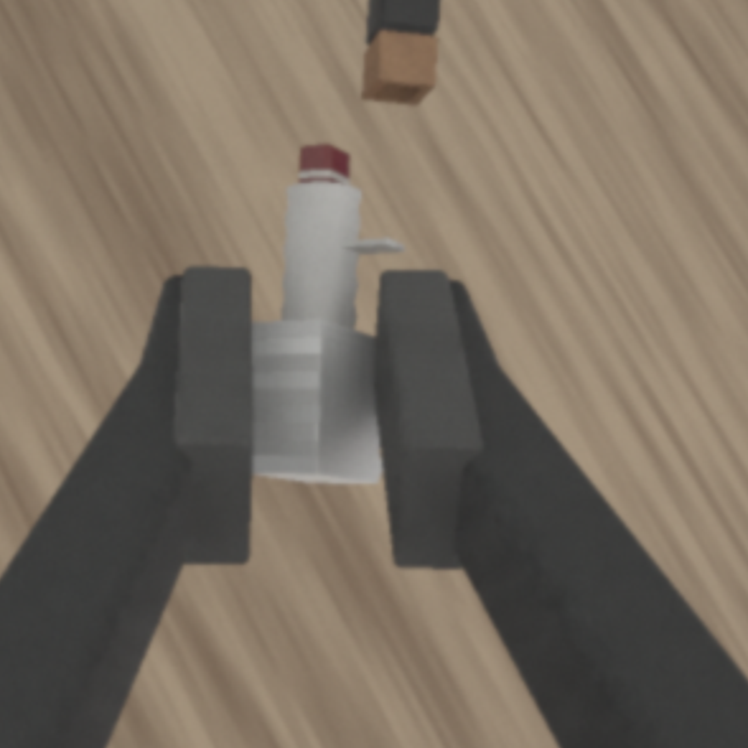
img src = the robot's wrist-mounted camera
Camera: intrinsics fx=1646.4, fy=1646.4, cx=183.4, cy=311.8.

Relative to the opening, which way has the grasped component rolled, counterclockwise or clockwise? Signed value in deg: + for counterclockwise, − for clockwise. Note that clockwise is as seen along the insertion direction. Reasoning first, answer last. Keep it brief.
Across its tip, its midline runs from [309, 152] to [341, 149]
Matched to the opening, that would run from [307, 149] to [343, 152]
So it's rolled about 39° counterclockwise
=> 39
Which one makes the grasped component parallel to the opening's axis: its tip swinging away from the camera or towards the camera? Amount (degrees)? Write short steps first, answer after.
If it were straight, the grasped component would be seen about 76° from end-on
It's seen about 76° from end-on
Its tail end leans 76 - 76 = 0°
=> 0°
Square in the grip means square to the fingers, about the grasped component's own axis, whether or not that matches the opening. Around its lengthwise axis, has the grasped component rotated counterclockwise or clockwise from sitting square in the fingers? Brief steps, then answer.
Across its tip, its midline runs from [309, 152] to [341, 149]
Square in the fingers, that would run from [307, 150] to [343, 151]
So it's rolled about 31° counterclockwise
=> counterclockwise
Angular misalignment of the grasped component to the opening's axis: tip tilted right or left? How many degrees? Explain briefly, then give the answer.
Tip at [325, 150]
30 mm back along its center line: [315, 399]
If it were straight, that would be at [307, 399]
The difference has a component of 8.0 px right
At about 8.56 px/mm, that's 8.0 / 8.56 = 0.9 mm
Its tail end leans asin(0.9 / 30) = 2° that way, so its tip points left
=> 2° left
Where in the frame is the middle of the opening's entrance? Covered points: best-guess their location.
[397, 92]
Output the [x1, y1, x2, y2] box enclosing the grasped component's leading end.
[299, 143, 350, 157]
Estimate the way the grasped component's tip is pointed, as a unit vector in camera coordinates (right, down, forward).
[0.05, -0.99, 0.15]
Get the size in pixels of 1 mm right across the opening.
8.3
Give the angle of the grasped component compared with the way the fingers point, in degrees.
49
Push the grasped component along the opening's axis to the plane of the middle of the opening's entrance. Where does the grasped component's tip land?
[330, 84]
